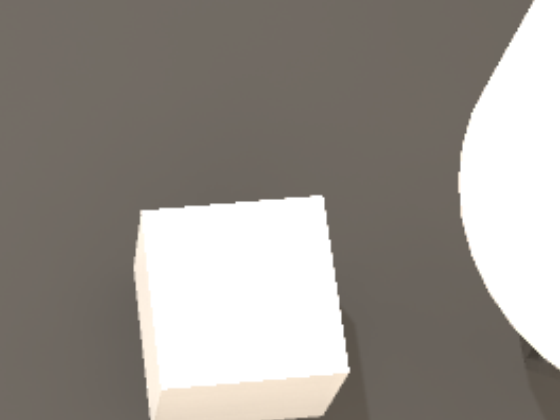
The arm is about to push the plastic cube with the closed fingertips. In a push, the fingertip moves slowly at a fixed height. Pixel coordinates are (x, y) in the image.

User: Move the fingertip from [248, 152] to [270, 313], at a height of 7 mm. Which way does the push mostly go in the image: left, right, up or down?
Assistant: down

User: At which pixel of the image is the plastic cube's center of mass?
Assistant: [234, 316]

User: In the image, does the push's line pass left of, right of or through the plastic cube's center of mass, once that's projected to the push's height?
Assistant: Right of it

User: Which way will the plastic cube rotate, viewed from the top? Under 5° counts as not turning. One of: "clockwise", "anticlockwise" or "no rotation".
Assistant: clockwise
